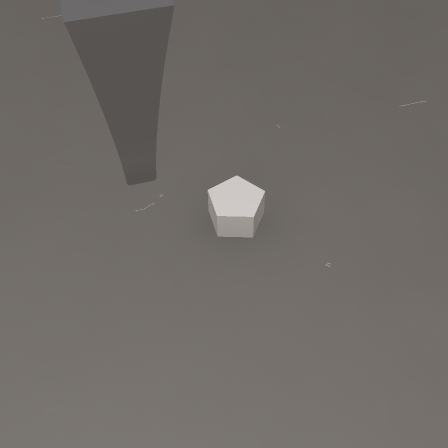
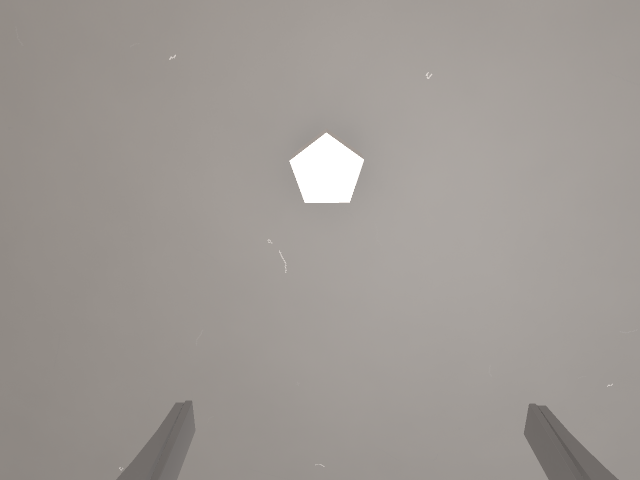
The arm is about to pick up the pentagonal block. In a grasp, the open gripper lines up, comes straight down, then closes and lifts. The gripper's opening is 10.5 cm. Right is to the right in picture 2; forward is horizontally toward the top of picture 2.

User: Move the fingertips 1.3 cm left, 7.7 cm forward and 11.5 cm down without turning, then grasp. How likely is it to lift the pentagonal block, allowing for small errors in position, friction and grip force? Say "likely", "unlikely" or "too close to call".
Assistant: unlikely
